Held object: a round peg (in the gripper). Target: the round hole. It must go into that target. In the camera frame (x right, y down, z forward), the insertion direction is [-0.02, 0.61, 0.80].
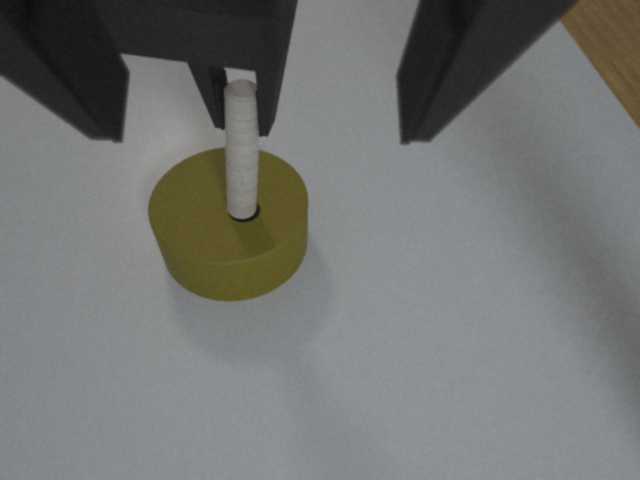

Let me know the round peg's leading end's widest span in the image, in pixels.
24

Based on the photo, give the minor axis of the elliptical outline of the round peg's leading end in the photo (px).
18

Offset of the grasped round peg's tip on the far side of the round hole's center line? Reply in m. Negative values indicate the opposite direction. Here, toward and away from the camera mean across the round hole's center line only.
-0.0001

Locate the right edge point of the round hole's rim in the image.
(260, 207)

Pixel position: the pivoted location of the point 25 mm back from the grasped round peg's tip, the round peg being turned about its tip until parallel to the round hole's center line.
(237, 182)

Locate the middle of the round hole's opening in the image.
(244, 209)

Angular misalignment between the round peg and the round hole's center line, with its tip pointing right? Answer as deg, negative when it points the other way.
-6

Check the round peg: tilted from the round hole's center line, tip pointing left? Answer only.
Yes

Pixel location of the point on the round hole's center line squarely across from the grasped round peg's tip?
(244, 209)

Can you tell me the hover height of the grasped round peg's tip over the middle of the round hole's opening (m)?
0.0009

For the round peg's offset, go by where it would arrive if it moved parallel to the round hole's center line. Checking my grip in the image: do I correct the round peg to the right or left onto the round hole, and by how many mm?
Right, 1.6 mm

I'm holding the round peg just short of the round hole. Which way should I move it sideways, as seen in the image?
Right.

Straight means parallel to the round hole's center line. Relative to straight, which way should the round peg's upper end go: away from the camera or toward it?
Its upper end should go away from the camera.

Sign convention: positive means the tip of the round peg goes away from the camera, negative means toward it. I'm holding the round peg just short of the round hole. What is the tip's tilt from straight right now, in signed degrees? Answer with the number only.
2

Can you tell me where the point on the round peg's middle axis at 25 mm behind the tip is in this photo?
(241, 182)

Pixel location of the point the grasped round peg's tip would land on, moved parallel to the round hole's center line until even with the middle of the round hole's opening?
(241, 210)

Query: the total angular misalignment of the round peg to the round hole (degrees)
6
